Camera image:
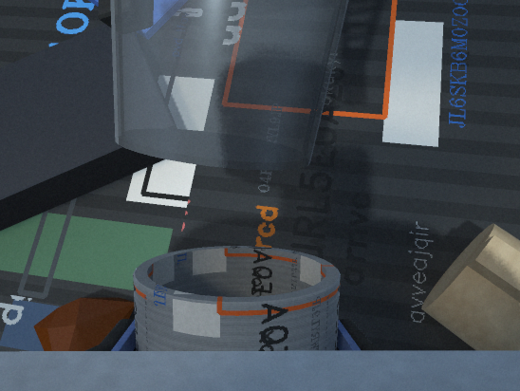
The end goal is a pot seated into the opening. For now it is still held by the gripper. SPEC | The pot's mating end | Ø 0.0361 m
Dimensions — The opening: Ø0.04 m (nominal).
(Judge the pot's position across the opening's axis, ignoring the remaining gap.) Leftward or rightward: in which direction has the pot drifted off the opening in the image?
Leftward

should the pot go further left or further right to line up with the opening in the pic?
further right

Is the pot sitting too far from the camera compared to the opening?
No

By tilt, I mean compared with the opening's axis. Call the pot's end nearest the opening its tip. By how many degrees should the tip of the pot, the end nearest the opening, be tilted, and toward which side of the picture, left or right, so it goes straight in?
6° to the right

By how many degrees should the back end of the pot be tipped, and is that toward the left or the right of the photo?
6°, toward the left.

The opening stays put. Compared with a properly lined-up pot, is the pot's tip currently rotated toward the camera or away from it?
The tip is rotated 8° away from the camera.
